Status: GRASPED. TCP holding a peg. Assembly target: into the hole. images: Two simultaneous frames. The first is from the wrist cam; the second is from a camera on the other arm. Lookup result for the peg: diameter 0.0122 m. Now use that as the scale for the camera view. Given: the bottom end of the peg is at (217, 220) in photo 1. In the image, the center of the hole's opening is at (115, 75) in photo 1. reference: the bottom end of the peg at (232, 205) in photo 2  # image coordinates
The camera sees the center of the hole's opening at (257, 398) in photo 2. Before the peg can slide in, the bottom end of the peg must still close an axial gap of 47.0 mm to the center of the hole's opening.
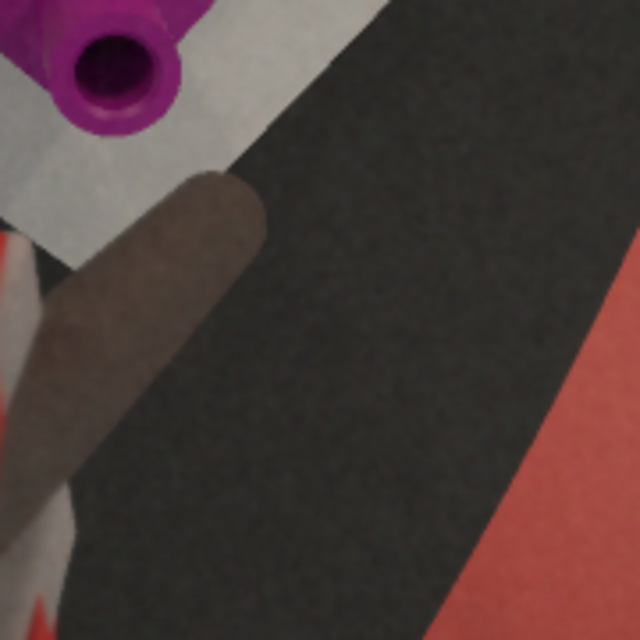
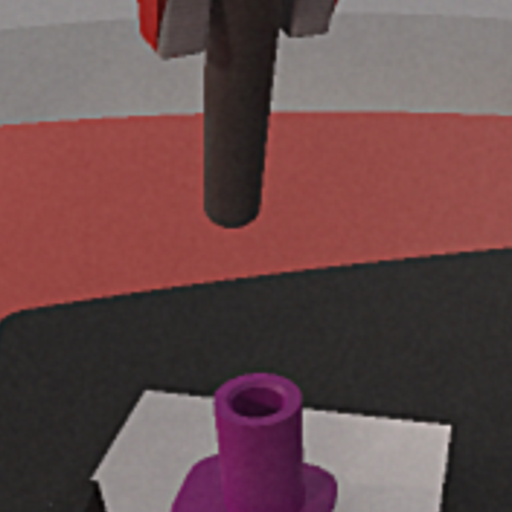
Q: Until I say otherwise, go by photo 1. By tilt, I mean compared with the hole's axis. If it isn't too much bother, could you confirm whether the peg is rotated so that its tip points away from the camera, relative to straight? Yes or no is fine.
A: Yes
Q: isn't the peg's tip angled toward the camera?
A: no
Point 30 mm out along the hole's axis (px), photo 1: (143, 162)
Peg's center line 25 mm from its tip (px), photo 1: (139, 298)
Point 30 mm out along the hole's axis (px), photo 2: (250, 286)
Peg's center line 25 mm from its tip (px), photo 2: (235, 128)
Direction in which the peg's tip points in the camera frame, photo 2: [-0.20, 0.39, 0.90]
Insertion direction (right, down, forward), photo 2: [-0.05, 0.80, 0.59]
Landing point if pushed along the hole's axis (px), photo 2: (243, 386)
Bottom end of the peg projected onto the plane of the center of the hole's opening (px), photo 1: (154, 71)
